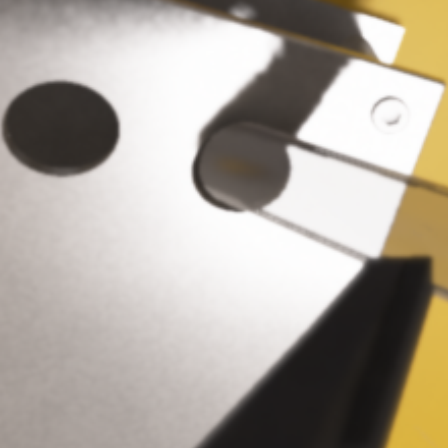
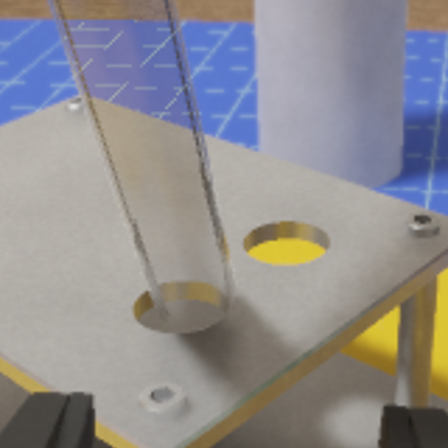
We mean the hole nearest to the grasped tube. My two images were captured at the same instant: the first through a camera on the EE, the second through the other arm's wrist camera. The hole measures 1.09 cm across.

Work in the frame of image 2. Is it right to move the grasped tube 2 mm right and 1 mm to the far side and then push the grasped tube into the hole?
No. That move goes the wrong way. Tilt the grasped tube's back end 6.6 deg right and 25.7 deg to the far side, pivoting on its tip. Move the grasped tube 2 mm left and 1 mm to the far side. Then guide it straight in.
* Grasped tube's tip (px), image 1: (241, 162)
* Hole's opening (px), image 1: (242, 170)
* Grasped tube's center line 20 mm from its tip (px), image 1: (339, 200)
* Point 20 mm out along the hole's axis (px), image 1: (248, 243)
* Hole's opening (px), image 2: (180, 306)
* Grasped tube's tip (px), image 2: (194, 291)
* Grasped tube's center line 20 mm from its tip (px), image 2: (162, 181)
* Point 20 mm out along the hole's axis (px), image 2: (167, 142)
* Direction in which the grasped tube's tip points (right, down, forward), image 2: [0.06, 0.57, 0.82]
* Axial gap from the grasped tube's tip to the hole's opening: 2 mm
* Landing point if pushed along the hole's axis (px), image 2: (195, 308)
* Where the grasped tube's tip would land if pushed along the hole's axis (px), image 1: (240, 155)
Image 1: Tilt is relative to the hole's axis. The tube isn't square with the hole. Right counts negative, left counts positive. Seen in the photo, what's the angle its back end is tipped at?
-25.9°
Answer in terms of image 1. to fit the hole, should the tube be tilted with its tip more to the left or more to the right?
right
